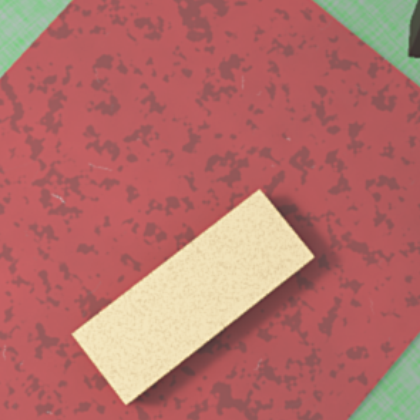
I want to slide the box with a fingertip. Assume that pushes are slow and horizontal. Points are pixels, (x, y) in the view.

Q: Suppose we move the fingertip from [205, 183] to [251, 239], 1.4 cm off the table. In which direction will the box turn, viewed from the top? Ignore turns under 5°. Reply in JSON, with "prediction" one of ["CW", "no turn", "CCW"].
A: {"prediction": "CW"}
